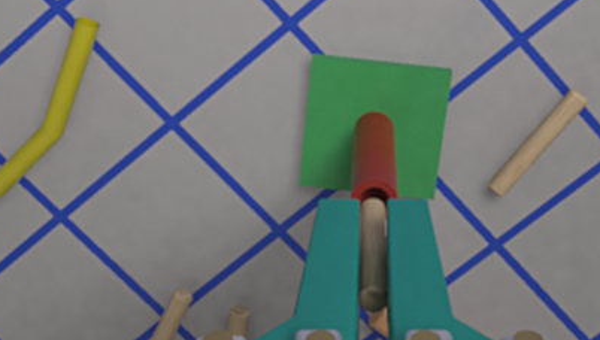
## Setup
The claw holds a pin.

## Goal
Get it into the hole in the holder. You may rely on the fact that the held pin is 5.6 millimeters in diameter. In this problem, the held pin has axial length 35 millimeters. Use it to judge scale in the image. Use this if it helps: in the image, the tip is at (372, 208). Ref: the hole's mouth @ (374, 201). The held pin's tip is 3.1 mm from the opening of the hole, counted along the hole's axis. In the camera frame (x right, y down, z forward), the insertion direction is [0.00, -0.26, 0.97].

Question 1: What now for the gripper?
It's lined up and straight, so slide it straight in.
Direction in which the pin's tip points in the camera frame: [0.00, -0.26, 0.97]
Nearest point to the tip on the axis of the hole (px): (374, 208)
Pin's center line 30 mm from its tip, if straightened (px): (372, 286)
